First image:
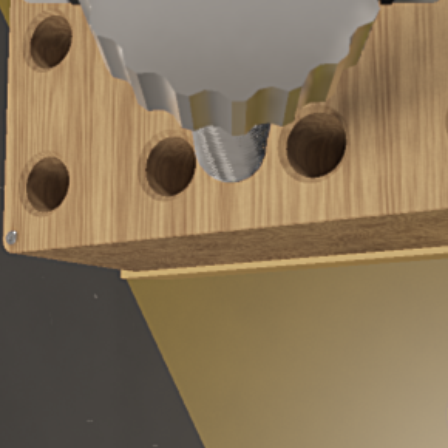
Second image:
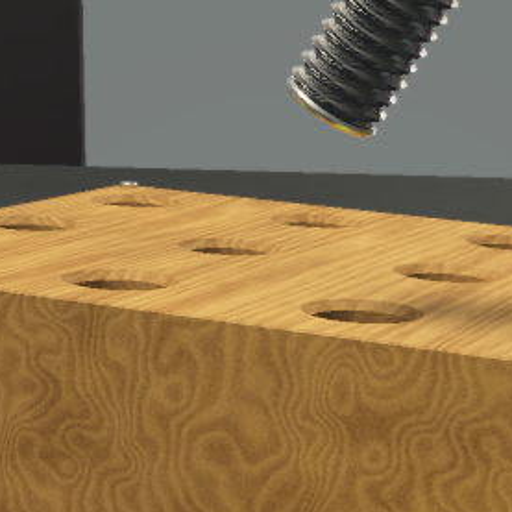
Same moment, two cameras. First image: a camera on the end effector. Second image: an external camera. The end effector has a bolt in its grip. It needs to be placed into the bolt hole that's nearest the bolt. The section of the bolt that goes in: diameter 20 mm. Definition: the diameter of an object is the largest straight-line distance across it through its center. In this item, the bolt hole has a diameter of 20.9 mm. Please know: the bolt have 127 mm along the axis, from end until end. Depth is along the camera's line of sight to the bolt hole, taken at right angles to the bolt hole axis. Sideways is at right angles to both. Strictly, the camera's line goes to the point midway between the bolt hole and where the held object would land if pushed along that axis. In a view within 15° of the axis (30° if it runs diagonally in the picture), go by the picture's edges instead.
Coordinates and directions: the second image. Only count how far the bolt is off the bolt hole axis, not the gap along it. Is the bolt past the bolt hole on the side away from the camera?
No
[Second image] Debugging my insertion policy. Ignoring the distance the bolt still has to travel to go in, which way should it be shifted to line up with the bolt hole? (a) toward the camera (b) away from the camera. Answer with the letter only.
b
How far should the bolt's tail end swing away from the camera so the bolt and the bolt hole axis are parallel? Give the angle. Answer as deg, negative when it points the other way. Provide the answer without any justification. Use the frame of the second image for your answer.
11.9
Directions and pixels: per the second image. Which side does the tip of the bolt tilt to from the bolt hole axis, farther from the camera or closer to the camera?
farther
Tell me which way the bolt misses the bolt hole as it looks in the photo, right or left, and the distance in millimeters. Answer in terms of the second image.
Left, 9 millimeters
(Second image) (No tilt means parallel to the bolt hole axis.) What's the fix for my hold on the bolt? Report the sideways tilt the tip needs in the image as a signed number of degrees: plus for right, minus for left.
28.7°
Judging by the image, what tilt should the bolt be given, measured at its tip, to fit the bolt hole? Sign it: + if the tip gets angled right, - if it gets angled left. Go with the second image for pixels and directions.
28.7°
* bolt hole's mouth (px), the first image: (313, 143)
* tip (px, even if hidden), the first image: (231, 149)
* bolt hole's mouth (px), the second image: (362, 310)
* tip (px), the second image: (328, 109)
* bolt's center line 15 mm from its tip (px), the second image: (370, 43)
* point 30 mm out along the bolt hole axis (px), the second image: (371, 160)
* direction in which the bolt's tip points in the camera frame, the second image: [-0.52, 0.75, 0.42]
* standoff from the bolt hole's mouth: 40 mm
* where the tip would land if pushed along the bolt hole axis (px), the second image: (317, 314)
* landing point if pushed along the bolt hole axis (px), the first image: (296, 174)
